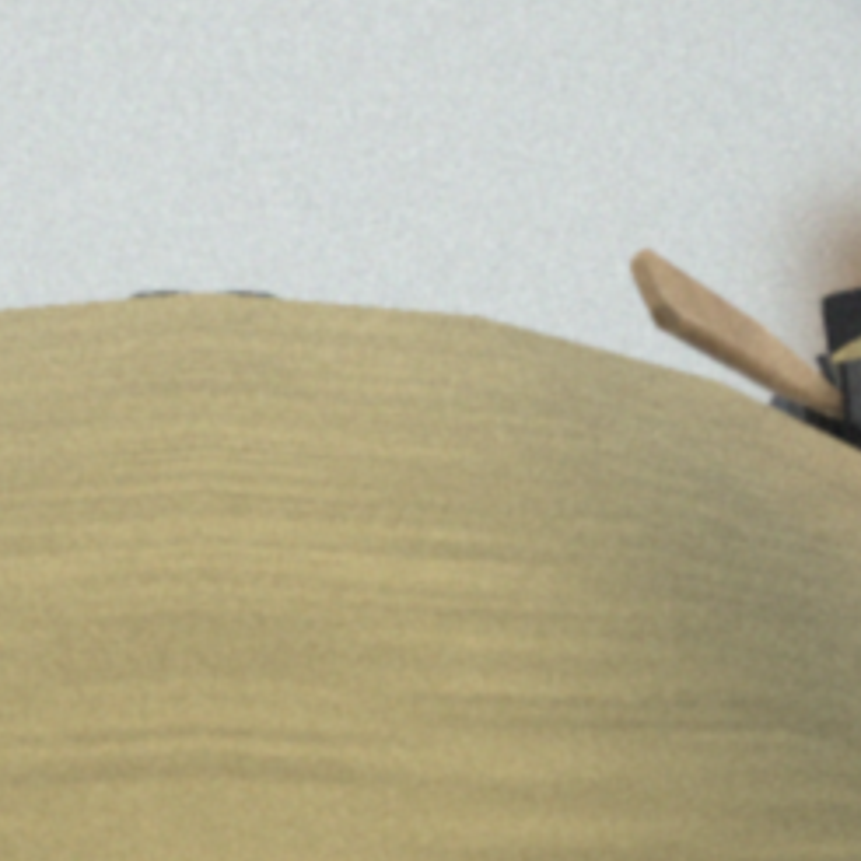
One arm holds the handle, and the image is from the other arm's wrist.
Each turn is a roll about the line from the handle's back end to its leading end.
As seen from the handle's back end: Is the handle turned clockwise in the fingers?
yes
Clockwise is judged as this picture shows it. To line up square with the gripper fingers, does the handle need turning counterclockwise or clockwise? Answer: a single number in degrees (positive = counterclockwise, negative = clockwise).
-20
